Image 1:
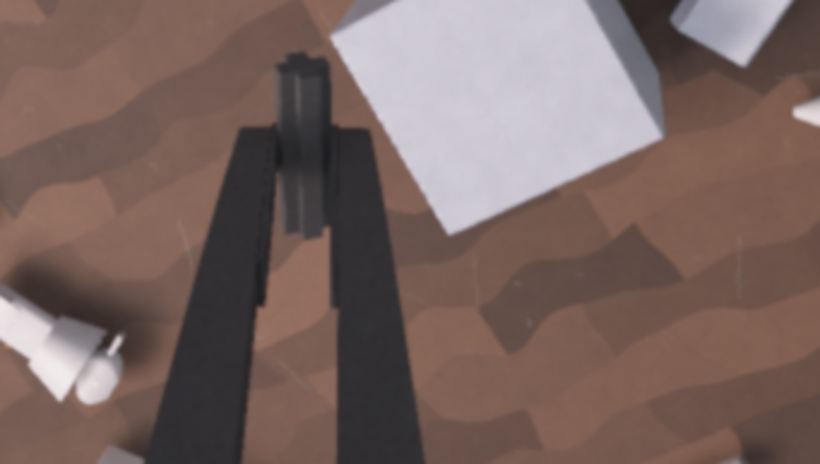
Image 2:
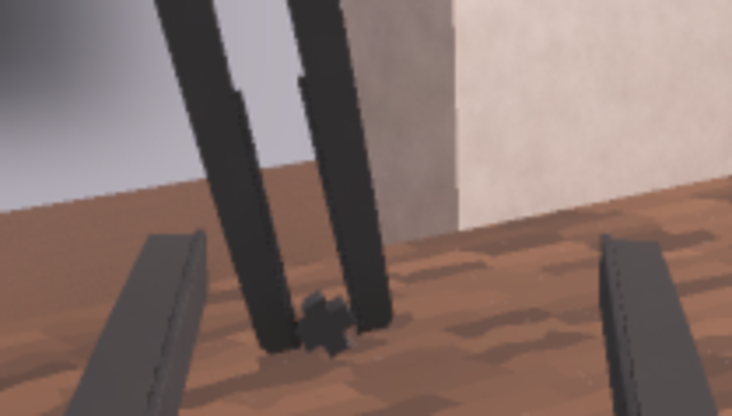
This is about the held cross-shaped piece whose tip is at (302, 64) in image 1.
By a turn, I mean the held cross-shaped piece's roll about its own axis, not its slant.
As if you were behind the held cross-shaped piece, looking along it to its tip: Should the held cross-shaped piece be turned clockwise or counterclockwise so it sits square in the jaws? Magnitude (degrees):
Counterclockwise, 18°
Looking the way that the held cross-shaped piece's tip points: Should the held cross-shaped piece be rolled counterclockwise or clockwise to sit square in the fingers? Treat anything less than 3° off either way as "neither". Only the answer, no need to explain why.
Counterclockwise
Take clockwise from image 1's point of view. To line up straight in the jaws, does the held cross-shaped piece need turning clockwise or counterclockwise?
Clockwise
